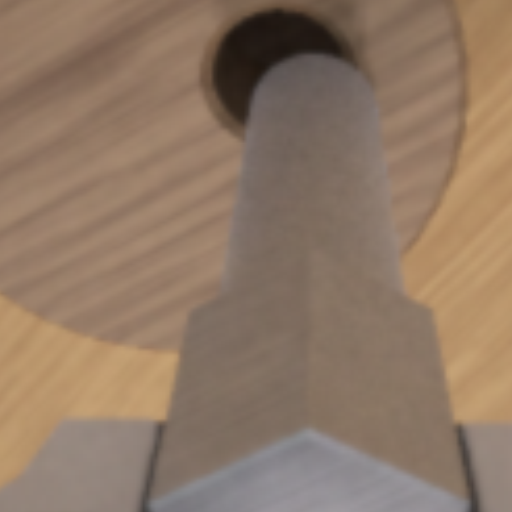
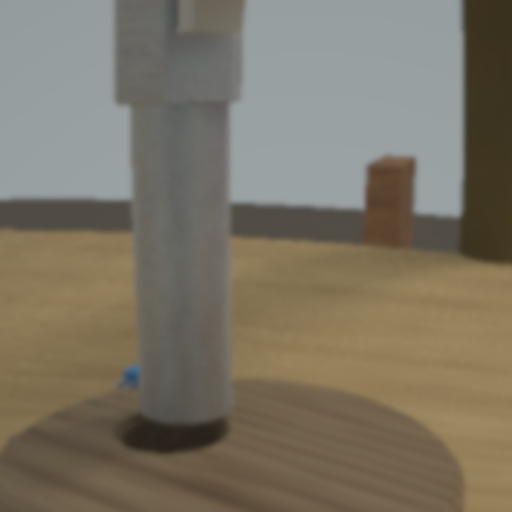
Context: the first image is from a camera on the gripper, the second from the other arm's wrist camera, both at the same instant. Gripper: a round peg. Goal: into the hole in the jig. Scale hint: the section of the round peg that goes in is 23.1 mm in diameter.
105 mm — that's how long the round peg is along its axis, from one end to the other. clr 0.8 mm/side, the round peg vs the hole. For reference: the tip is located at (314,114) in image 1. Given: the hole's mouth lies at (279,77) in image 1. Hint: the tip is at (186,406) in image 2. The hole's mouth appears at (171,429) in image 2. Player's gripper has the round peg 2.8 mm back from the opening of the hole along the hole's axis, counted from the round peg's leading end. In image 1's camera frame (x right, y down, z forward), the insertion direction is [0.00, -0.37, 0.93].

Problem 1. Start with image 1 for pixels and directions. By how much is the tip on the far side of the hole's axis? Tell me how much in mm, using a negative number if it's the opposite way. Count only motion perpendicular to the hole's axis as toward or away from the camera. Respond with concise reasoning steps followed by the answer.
Image 1: tip at (314,114), hole at (279,77)
Image 2: tip at (186,406), hole at (171,429)
Let g be the gap along the axis, d the offset away from image 1's camera, and s the offset to the right in image 1
s ≈ 6.7 mm
In image 1 it looks 5.9 mm out along the axis: 0.34 g + 0.94 d - 0.05 s = 5.9
In image 2 it looks 5.6 mm out along the axis: 0.92 g + 0.09 d + 0.38 s = 5.6
Solving: g = 2.8 mm, d = 5.6 mm
Answer: +5.6
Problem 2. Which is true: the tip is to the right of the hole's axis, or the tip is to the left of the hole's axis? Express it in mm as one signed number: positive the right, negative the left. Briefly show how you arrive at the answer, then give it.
Tip at (314,114), hole at (279,77)
Gap along the axis ≈ 2.8 mm
Pushed straight in, it lands at (314,109)
Its miss has a component of 36.7 px to the right
Scale that way ≈ 5.47 px/mm
Offset = 36.7 / 5.47 = 6.7 mm
Answer: +6.7
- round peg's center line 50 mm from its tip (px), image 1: (312,252)
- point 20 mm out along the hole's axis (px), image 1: (274,119)
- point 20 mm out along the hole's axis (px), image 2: (168,351)
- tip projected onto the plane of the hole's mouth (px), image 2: (186,416)
